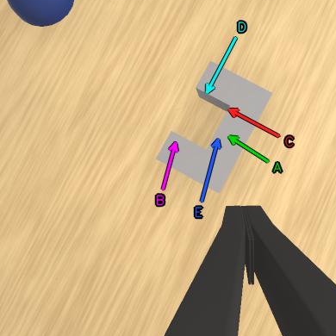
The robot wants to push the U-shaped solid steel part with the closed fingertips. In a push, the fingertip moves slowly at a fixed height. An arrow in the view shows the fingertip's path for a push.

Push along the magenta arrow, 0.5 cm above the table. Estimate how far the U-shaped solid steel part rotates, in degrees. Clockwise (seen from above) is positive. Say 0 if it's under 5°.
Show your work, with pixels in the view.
The push goes from (163, 188) to (175, 143).
In the view, it goes mostly up.
The center of mass is at (219, 130).
The push's line passes left of the center of mass.
Pushing up, left of the center of mass, turns it clockwise.
Answer: 18
